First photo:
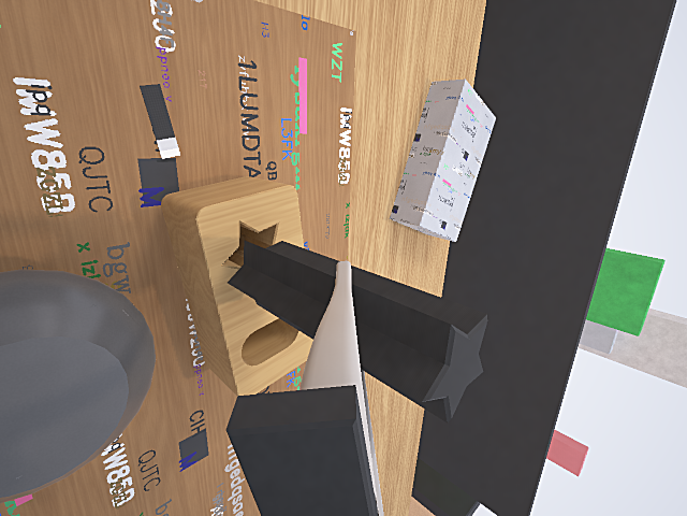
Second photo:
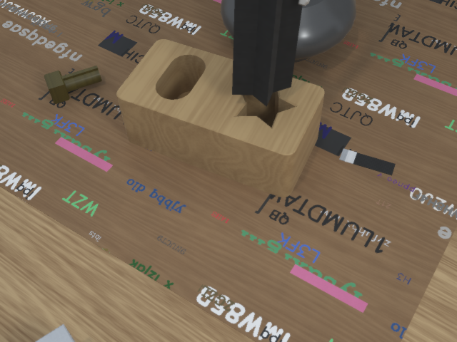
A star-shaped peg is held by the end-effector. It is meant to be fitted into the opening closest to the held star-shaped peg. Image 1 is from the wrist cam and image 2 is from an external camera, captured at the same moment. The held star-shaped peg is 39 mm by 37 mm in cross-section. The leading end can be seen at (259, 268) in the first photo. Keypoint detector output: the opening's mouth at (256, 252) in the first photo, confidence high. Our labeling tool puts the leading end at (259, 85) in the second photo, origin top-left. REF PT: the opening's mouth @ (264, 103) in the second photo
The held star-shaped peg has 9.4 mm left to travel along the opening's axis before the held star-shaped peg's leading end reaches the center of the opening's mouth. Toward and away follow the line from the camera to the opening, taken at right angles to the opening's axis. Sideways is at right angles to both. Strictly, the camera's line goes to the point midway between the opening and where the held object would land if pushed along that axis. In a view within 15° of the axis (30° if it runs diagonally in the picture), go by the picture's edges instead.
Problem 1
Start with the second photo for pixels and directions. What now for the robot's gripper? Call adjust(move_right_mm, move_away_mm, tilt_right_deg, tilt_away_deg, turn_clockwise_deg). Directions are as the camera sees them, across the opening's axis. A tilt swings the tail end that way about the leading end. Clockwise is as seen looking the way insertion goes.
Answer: adjust(3.3, -7.0, -2, -1, 0)
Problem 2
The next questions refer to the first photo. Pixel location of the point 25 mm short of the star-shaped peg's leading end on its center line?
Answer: (284, 281)
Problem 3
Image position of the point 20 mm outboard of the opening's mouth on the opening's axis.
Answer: (276, 261)
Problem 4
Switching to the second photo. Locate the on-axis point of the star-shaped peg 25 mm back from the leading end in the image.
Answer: (261, 56)
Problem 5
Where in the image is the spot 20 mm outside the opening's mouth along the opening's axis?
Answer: (264, 81)
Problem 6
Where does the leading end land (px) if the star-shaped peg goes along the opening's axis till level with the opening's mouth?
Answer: (259, 95)
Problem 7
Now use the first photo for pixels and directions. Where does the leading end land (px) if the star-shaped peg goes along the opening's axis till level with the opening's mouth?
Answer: (250, 264)
